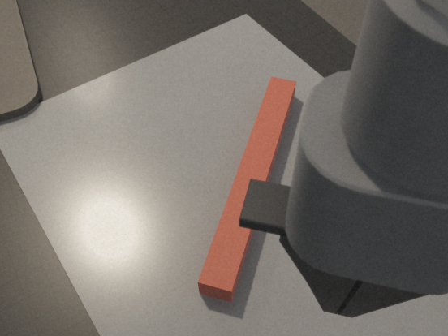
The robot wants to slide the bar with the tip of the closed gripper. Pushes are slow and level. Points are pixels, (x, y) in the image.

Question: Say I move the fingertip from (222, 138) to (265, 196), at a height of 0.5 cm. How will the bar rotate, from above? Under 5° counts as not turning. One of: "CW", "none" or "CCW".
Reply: none
